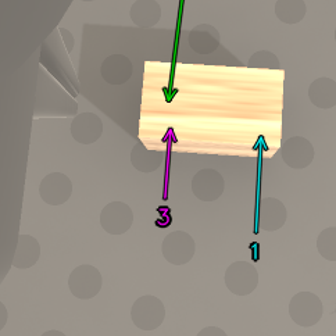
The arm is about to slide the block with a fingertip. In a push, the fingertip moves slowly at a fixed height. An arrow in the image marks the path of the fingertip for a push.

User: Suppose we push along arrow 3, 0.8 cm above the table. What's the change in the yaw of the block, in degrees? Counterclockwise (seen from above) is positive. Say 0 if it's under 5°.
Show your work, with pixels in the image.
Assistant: The push goes from (165, 198) to (170, 129).
In the image, it goes mostly up.
The center of mass is at (211, 112).
The push's line passes left of the center of mass.
Pushing up, left of the center of mass, turns it clockwise.
Answer: -31
